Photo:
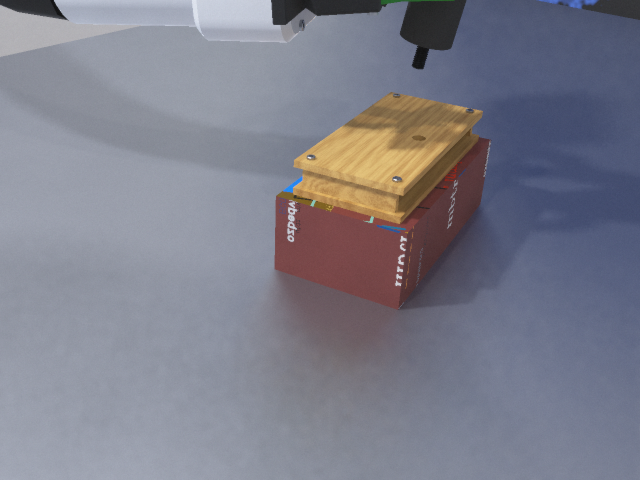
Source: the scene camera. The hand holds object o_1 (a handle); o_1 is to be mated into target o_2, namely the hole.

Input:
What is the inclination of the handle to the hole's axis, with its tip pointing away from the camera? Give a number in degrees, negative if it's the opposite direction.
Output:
1

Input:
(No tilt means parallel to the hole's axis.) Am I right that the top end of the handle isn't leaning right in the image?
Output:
No

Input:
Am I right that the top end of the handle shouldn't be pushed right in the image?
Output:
Yes

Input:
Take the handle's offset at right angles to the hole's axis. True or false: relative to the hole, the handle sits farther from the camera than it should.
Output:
True
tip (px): (417, 67)
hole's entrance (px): (418, 138)
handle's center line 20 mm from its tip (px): (429, 25)
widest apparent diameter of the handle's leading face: 12 px
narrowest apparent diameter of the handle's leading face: 4 px
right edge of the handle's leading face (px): (423, 68)
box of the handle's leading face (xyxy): [411, 64, 423, 69]
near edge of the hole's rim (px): (418, 140)
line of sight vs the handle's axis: 72°
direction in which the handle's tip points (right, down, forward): [-0.21, 0.82, 0.54]
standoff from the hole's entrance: 30.2 mm
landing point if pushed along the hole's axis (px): (410, 128)
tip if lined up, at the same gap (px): (426, 75)
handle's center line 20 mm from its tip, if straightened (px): (422, 24)
